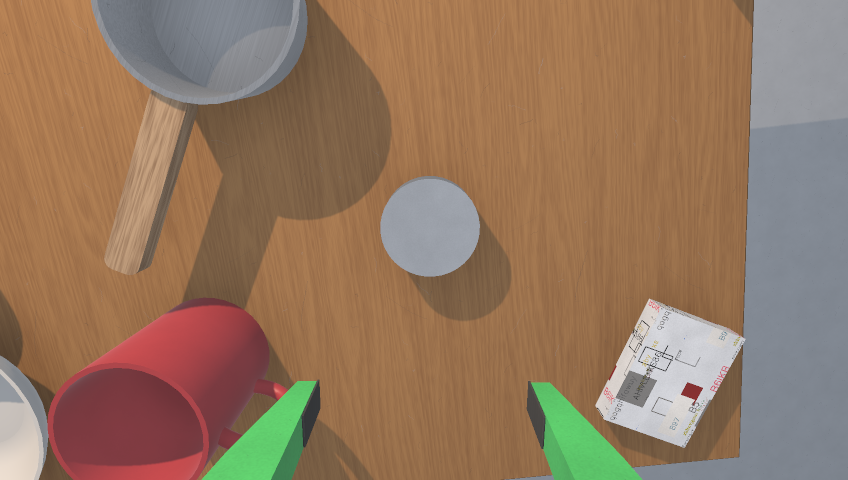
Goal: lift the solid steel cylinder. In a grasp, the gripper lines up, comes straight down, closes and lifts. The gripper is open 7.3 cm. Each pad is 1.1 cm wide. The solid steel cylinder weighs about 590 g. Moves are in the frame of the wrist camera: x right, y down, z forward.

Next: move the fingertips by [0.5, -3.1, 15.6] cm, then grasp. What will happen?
A finger catches its edge, and pushes it aside.
